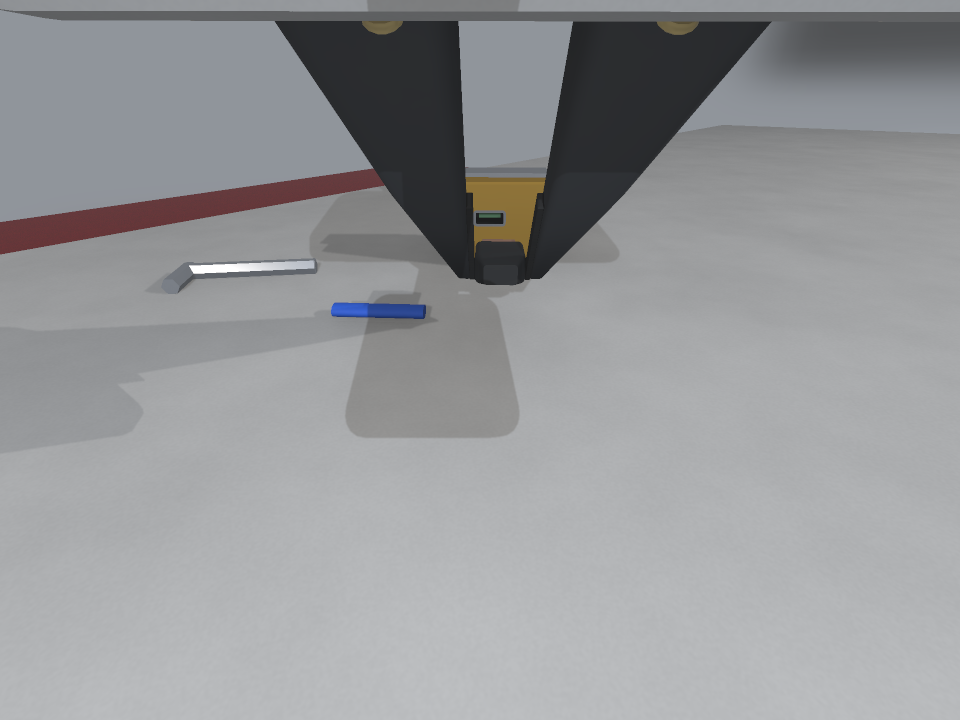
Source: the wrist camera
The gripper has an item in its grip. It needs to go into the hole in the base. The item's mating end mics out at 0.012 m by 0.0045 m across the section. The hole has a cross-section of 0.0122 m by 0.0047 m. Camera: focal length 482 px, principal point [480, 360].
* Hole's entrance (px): [489, 218]
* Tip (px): [498, 245]
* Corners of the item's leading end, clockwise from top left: [481, 238], [515, 239], [514, 251], [481, 251]
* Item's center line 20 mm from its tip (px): [499, 262]
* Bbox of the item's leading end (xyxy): [481, 238, 515, 251]
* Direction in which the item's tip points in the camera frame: [0.01, -0.49, 0.87]

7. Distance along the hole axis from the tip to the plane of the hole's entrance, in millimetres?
Hard to tell when looking along the axis: probably 38 to 61 mm. A look from the side would help.
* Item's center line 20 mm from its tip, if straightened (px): [499, 262]
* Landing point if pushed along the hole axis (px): [496, 217]

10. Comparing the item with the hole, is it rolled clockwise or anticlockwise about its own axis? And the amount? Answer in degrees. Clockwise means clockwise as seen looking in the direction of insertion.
0°

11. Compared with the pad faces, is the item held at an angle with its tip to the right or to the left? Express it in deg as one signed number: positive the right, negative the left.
0

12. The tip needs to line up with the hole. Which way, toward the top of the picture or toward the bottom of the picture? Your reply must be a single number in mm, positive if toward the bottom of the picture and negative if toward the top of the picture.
+0.5

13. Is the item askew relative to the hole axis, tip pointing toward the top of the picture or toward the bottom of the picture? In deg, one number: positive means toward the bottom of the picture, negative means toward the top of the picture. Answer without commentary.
0

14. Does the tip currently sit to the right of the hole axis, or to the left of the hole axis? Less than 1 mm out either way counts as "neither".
Right

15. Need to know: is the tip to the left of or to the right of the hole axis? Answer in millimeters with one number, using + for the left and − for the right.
-2.8
